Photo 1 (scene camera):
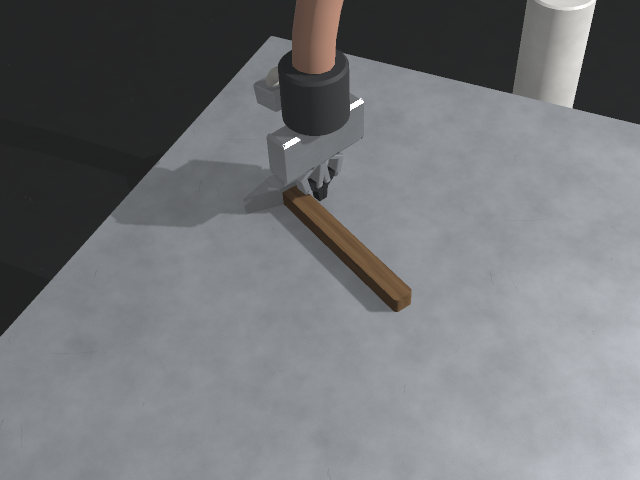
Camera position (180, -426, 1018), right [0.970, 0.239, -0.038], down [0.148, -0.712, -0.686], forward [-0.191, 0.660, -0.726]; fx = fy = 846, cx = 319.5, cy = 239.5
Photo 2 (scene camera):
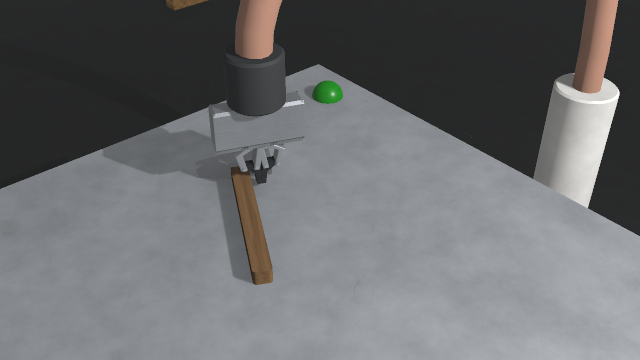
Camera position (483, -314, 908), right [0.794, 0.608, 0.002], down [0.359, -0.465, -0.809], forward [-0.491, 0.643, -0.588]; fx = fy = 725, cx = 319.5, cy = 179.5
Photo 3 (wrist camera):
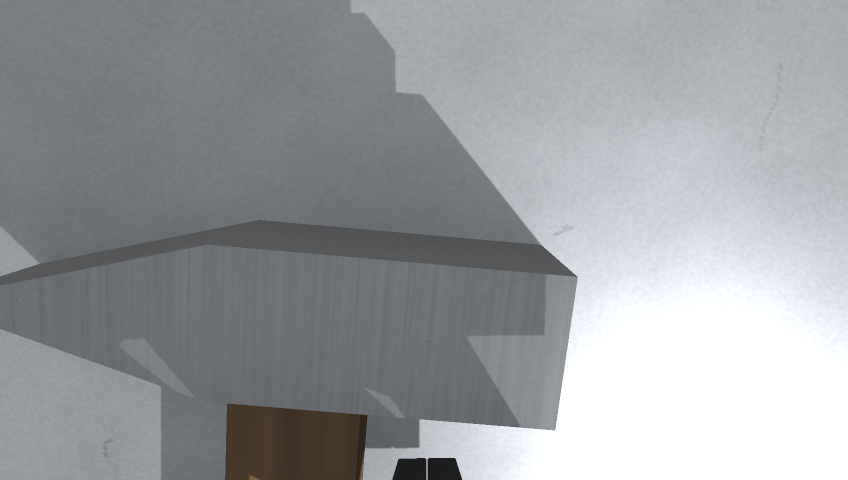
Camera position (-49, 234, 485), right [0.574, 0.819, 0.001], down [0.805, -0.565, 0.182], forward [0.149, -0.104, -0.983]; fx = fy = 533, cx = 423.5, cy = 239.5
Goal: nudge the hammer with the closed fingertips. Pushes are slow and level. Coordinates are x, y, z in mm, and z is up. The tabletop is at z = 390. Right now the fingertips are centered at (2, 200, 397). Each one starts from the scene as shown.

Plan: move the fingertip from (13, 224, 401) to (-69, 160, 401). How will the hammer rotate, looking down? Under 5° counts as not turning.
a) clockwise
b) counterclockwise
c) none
a

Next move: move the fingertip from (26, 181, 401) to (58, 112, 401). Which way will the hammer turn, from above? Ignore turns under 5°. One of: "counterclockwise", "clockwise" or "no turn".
clockwise

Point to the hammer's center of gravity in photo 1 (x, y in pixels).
(293, 191)

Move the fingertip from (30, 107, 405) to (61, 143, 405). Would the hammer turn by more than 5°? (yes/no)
yes

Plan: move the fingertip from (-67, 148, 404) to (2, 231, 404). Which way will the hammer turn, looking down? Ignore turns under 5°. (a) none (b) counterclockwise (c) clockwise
b

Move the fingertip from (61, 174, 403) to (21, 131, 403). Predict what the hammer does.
It slides, and turns clockwise by about 20° (seen from above).

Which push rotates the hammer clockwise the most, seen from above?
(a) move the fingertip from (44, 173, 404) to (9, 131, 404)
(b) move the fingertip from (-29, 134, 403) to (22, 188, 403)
(a)

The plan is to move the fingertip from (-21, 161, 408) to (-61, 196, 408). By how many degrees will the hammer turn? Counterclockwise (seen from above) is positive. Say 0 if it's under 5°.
-31
